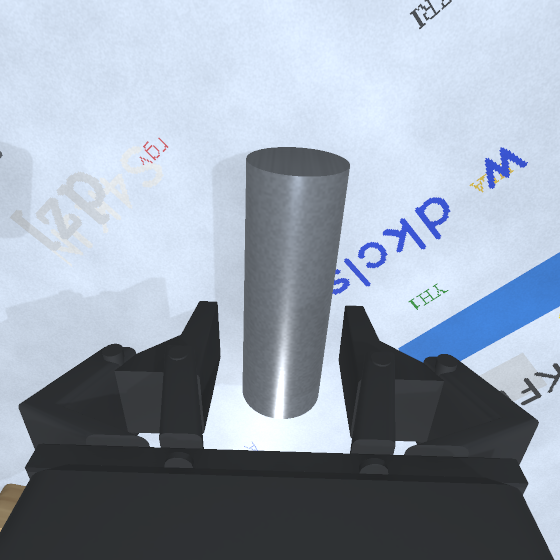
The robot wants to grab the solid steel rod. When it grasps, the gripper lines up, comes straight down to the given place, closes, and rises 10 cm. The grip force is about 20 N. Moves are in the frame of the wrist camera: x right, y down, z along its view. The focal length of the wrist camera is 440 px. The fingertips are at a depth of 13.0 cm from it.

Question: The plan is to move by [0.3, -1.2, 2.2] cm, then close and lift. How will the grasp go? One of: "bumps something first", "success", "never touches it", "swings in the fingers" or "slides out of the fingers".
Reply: success
